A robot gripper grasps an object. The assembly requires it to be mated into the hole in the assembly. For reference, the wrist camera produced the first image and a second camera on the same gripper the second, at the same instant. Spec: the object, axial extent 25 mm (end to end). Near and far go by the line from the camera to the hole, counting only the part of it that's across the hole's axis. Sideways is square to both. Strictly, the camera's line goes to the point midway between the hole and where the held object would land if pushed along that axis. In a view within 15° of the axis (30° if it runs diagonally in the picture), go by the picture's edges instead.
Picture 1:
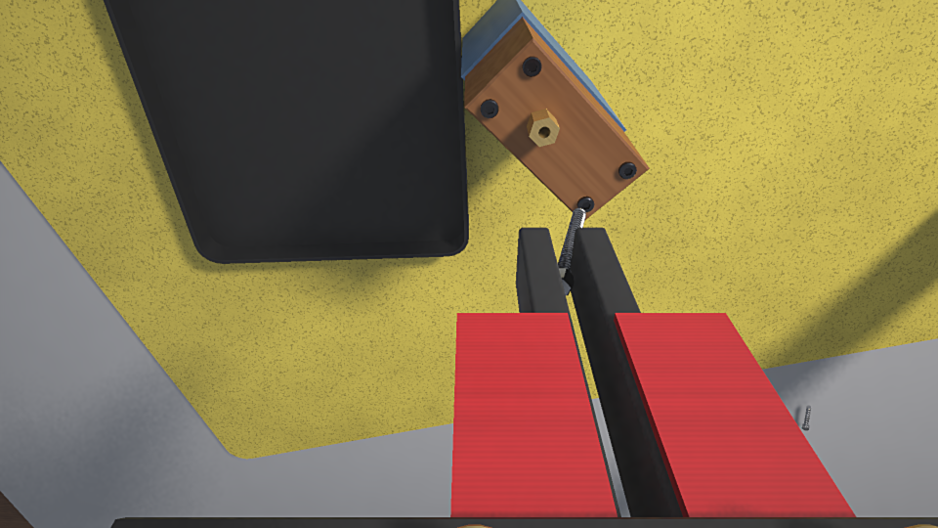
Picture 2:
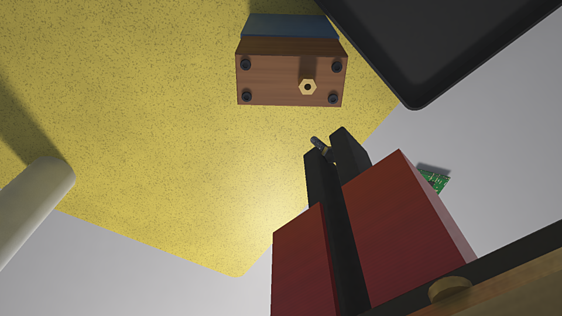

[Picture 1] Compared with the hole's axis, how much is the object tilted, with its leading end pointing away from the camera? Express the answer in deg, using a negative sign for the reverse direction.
-1

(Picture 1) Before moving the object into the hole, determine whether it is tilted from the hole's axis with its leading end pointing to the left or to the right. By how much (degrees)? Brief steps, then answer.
Leading end at (579, 213)
20 mm back along its center line: (562, 271)
If it were straight, that would be at (597, 262)
The difference has a component of 35.9 px to the left
At about 5.29 px/mm, that's 35.9 / 5.29 = 6.8 mm
Its back end leans asin(6.8 / 20) = 20° that way, so its leading end points to the right
Answer: Right, 20°

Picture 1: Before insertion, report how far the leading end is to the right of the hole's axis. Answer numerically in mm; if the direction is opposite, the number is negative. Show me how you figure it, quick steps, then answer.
Leading end at (579, 213), hole at (544, 132)
Gap along the axis ≈ 51.9 mm
Pushed straight in, it lands at (549, 132)
Its miss has a component of 5.1 px to the right
Scale that way ≈ 3.39 px/mm
Offset = 5.1 / 3.39 = 1.5 mm
Answer: 1.5
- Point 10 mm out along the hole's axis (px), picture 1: (548, 144)
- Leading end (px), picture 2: (313, 139)
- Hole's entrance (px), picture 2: (307, 86)
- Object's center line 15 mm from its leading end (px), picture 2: (323, 148)
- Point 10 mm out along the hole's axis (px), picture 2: (309, 94)
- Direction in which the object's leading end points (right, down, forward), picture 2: [-0.12, -0.25, 0.96]
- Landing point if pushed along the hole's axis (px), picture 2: (305, 89)
